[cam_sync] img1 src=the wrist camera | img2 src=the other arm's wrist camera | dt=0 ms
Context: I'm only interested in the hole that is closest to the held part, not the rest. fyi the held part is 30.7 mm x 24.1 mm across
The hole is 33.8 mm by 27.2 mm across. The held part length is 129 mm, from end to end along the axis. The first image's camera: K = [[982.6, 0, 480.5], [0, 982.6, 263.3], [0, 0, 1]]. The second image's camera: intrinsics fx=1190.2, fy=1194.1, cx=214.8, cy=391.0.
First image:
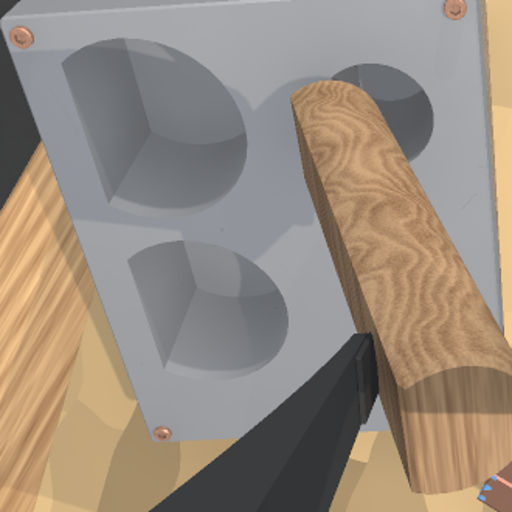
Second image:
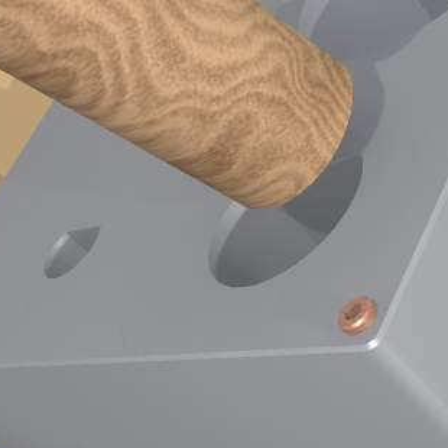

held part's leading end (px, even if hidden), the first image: (328, 131)
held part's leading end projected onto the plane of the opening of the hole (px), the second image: (312, 156)
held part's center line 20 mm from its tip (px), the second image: (208, 78)

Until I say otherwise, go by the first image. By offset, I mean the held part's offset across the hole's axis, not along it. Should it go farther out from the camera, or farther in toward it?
Farther in toward the camera, 3.5 mm.

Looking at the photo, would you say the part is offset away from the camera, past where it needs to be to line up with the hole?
Yes
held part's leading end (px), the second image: (289, 130)
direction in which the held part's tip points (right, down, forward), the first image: [-0.30, -0.51, 0.81]

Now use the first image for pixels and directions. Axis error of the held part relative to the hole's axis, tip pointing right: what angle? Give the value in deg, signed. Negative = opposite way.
-15.7

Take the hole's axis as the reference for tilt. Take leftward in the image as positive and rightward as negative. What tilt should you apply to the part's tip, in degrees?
-15.7°
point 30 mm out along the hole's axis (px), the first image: (364, 171)
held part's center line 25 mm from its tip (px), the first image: (344, 170)
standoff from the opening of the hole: 7.0 mm

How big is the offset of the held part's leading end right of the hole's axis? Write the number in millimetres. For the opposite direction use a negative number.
-11.7

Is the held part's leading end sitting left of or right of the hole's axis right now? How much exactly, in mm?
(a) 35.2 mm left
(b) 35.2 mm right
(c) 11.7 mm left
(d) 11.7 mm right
c

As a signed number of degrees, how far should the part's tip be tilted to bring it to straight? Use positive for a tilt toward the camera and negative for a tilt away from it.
+7.5°

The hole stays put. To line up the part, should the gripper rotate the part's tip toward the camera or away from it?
Rotate the tip 7.5° toward the camera.
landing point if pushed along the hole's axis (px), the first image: (331, 119)
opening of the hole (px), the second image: (282, 210)
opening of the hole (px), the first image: (374, 119)

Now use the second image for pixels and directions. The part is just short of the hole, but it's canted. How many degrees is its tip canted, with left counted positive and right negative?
-12.8°

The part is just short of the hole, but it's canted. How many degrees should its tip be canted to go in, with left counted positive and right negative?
+12.8°

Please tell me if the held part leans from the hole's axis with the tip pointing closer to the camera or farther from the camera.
farther

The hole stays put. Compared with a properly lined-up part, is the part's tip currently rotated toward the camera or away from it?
The tip is rotated 11.9° away from the camera.
